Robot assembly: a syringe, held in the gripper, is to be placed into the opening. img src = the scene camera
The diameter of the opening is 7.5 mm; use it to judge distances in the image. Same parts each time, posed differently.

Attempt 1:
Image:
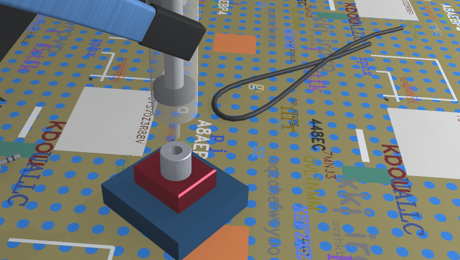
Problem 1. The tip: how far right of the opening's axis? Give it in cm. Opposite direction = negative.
0.00
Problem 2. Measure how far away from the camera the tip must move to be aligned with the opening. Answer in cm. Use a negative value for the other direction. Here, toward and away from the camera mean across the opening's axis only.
0.00
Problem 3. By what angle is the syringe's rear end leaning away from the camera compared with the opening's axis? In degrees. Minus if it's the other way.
0.0
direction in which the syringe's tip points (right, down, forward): [-0.05, 0.79, 0.61]
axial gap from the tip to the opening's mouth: 0.97 cm

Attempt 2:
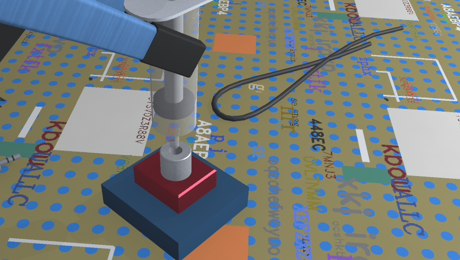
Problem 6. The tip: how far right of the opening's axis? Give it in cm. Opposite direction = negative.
-0.07
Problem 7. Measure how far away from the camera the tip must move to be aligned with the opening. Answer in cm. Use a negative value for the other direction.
-0.34
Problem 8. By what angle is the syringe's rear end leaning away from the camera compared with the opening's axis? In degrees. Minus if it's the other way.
-2.5
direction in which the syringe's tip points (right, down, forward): [-0.06, 0.76, 0.65]
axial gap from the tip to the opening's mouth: 0.03 cm

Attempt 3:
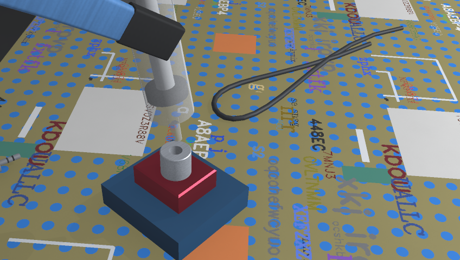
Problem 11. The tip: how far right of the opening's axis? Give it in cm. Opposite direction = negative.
0.13
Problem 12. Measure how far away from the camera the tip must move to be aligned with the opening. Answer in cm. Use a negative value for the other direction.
0.33
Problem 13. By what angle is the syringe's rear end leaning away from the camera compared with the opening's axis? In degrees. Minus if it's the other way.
3.9
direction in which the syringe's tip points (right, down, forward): [0.13, 0.81, 0.57]
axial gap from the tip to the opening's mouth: 1.04 cm

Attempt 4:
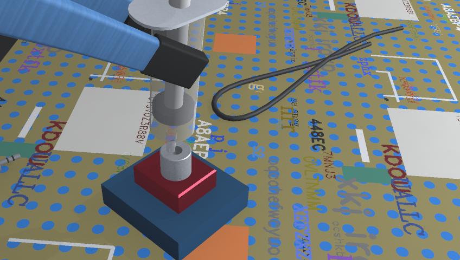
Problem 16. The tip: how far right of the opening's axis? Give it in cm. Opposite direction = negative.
-0.27
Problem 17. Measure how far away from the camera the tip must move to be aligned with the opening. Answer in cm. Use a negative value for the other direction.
0.11
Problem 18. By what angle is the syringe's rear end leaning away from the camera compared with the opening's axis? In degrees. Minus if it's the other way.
-5.1
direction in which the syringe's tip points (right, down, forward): [-0.12, 0.73, 0.67]
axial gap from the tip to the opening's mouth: 0.13 cm

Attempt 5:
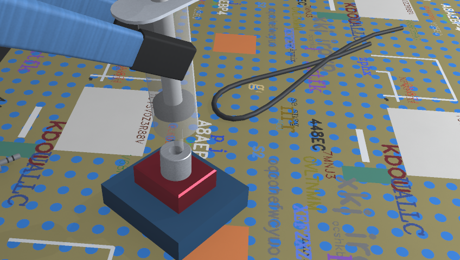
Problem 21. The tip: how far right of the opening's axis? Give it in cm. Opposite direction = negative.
0.21
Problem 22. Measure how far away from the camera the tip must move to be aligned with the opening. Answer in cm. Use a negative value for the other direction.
-0.05
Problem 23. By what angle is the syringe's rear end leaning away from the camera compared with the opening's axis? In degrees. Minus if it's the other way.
-1.6
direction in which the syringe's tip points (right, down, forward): [0.03, 0.77, 0.64]
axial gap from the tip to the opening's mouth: 0.03 cm

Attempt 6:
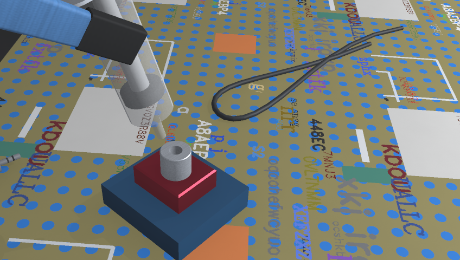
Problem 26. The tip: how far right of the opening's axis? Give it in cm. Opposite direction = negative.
-0.71
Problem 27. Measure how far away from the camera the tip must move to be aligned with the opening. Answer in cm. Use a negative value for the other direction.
0.28
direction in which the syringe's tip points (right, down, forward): [0.24, 0.75, 0.62]
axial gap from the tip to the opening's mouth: 1.22 cm

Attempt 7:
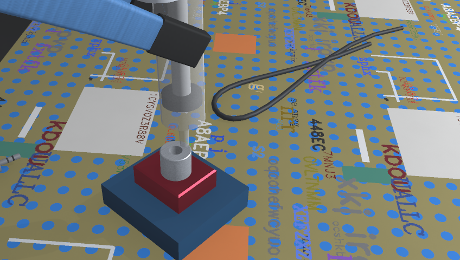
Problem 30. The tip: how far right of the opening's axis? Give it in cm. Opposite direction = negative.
0.49
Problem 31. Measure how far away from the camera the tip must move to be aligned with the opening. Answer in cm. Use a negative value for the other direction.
-0.16
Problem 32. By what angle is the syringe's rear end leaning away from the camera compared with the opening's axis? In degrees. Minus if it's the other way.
4.3
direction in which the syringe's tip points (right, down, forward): [-0.01, 0.83, 0.56]
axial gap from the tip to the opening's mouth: 0.26 cm

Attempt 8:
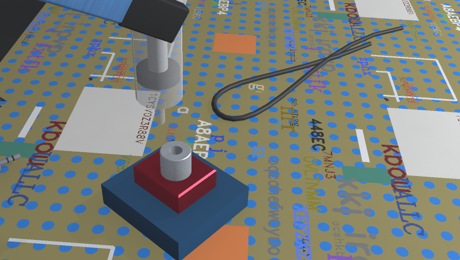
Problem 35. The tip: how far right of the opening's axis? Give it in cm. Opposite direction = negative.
-0.77
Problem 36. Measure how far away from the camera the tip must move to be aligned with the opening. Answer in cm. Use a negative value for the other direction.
0.03
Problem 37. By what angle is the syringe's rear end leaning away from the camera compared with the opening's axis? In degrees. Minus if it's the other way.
-0.5
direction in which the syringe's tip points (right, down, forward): [-0.05, 0.78, 0.62]
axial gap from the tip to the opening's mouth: 2.00 cm
